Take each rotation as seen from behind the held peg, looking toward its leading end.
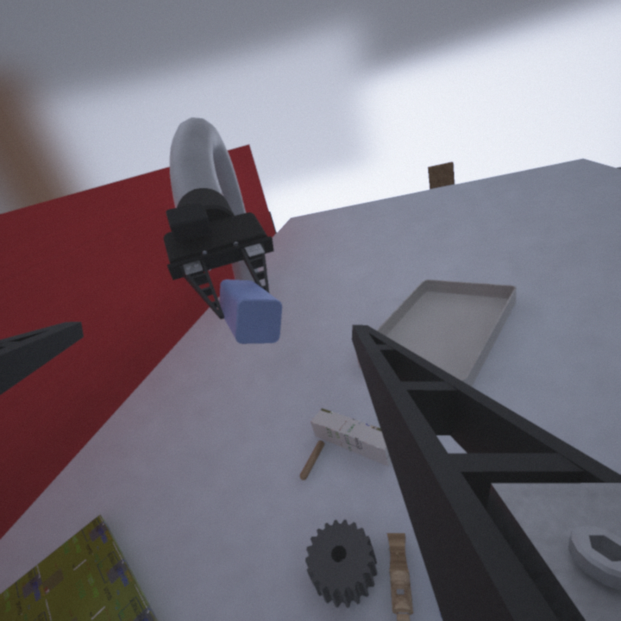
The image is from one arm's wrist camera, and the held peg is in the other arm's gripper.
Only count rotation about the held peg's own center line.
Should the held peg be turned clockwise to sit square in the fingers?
Yes
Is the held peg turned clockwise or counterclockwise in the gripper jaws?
Counterclockwise
